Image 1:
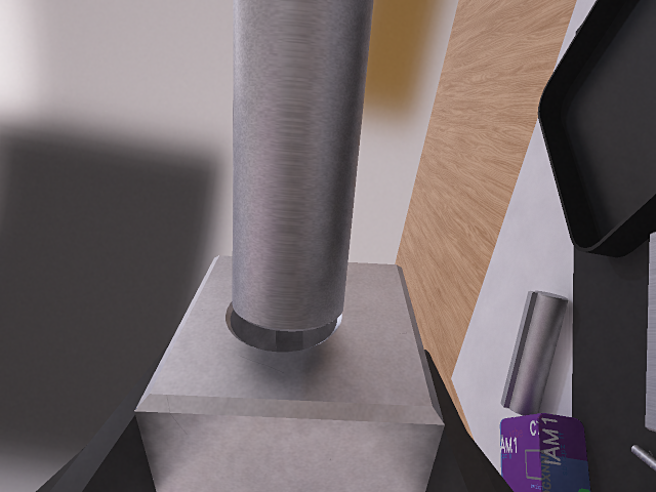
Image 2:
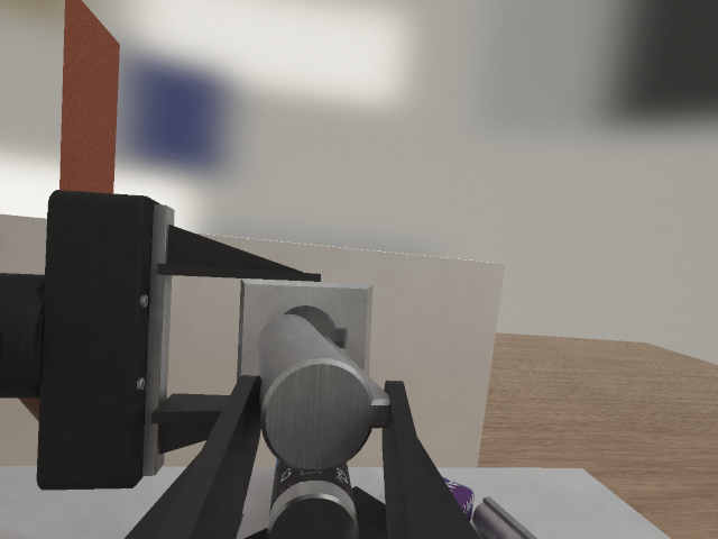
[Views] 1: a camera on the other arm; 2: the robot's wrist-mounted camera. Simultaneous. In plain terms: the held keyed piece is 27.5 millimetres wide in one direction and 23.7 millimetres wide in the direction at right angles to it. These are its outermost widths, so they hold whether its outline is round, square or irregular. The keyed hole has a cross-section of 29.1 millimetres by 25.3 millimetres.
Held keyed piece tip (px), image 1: [288, 307]
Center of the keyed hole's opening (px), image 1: [284, 312]
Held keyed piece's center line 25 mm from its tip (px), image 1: [294, 191]
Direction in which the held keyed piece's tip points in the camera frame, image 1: [-0.08, 0.94, 0.32]
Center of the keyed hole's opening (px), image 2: [305, 338]
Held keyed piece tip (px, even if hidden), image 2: [288, 343]
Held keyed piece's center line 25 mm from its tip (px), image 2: [293, 354]
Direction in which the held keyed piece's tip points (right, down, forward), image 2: [-0.23, -0.04, 0.97]
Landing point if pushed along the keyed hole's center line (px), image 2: [290, 341]
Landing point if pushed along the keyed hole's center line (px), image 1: [288, 329]

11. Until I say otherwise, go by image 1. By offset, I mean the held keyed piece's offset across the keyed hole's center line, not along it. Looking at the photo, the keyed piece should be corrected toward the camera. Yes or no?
No

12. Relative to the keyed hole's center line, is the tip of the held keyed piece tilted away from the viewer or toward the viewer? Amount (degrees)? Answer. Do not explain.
Toward, 11 degrees

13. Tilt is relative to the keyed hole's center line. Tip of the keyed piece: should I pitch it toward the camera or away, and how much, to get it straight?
Away, 11°

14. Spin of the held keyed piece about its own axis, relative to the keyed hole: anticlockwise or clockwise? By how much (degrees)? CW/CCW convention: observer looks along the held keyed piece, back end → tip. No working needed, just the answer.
0 degrees
